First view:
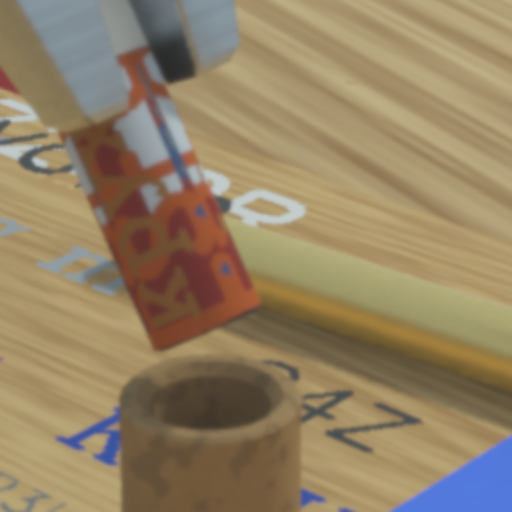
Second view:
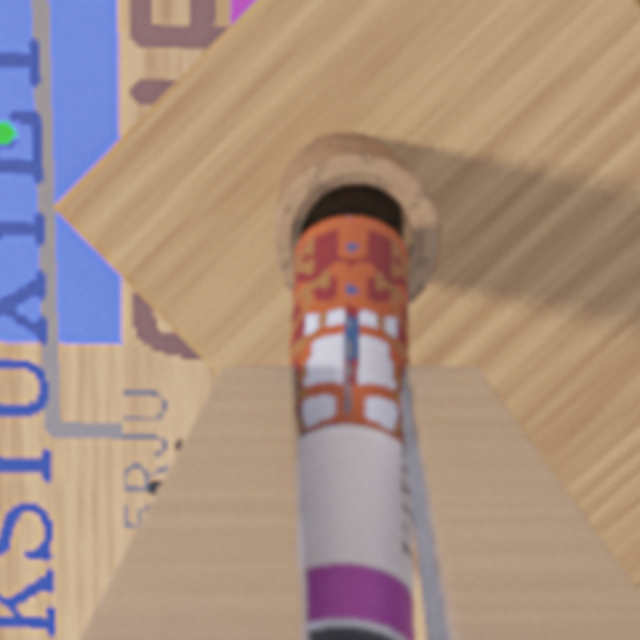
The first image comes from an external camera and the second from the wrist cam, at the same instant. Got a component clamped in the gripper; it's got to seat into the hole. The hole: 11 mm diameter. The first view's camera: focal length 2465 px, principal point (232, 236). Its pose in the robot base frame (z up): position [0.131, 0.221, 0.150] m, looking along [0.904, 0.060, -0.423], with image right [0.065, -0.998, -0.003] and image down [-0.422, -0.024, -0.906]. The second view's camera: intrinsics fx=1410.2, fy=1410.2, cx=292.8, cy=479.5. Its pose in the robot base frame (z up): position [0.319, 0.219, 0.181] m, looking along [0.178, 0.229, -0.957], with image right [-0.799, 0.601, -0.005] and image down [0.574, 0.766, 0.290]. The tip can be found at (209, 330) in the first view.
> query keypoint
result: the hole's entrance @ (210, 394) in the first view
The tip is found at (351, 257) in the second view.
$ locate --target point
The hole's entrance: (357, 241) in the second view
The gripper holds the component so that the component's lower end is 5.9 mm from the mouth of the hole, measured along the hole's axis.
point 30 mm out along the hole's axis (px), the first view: (207, 82)
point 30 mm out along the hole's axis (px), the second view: (372, 292)
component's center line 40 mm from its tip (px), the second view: (344, 618)
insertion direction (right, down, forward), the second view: [0.00, -0.29, 0.96]
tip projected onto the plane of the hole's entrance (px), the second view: (349, 249)
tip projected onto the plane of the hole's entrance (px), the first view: (209, 388)

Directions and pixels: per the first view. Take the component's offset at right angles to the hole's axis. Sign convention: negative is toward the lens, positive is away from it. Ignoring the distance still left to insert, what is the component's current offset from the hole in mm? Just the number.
1.1

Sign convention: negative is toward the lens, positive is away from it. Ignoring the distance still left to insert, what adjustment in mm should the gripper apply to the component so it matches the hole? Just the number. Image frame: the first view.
-1.1

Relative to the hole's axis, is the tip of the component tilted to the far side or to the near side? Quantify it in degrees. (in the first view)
near side, 25.4°

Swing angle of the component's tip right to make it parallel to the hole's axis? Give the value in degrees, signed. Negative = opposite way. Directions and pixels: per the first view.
-23.3

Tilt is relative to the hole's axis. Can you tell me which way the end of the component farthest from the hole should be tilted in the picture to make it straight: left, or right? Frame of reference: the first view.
Right
